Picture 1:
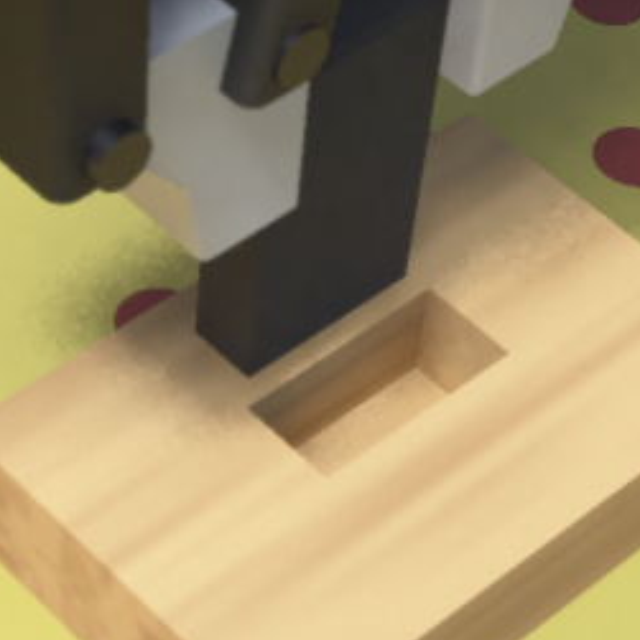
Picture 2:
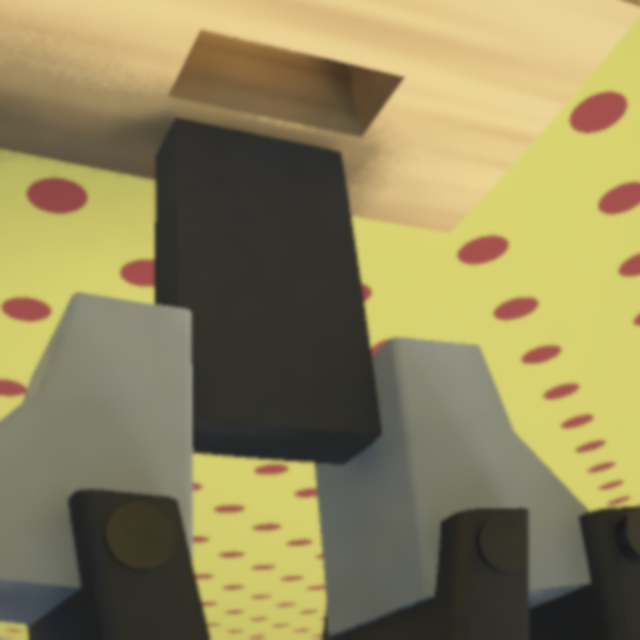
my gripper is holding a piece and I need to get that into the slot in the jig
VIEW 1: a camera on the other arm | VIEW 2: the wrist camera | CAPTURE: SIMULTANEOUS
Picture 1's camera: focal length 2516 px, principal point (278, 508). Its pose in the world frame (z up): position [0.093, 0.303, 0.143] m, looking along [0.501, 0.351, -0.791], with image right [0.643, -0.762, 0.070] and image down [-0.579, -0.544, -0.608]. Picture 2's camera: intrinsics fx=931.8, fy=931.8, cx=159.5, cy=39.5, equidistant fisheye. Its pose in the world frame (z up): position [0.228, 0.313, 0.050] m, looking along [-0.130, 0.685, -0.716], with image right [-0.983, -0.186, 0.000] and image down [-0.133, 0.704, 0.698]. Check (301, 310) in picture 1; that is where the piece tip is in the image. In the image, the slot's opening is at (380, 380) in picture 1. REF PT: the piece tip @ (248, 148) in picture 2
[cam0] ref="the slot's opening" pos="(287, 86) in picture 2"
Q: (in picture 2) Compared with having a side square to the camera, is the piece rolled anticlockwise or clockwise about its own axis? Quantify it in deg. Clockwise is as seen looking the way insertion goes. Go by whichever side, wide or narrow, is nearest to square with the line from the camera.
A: Clockwise, 24.9°
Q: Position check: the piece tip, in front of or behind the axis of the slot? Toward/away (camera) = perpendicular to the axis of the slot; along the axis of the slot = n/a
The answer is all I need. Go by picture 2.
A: Behind
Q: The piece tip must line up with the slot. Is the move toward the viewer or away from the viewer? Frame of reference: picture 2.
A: Toward
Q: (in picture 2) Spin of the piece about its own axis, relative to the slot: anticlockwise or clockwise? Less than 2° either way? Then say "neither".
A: neither
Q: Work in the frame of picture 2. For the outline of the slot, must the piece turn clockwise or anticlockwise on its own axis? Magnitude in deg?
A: 0.0°
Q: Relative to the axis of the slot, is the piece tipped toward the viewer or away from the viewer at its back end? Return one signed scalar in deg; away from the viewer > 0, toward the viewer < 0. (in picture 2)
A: 0.0
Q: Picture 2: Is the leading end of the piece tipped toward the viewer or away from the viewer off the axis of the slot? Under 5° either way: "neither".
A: neither
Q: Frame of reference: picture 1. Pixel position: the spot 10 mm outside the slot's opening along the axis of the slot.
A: (393, 296)
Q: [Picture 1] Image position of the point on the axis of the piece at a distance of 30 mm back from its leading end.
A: (333, 30)
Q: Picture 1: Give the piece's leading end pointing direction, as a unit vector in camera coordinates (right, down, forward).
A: [-0.07, 0.61, 0.79]
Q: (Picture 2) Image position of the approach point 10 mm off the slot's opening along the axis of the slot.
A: (298, 172)
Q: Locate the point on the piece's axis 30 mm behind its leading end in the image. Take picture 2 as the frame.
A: (268, 433)
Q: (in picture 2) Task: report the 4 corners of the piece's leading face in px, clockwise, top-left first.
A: (180, 117), (330, 148), (310, 177), (164, 148)
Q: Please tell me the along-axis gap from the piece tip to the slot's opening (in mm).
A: 0 mm
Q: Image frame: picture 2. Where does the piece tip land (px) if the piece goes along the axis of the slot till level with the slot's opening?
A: (248, 147)
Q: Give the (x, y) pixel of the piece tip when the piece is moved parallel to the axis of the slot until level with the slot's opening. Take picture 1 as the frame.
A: (301, 311)
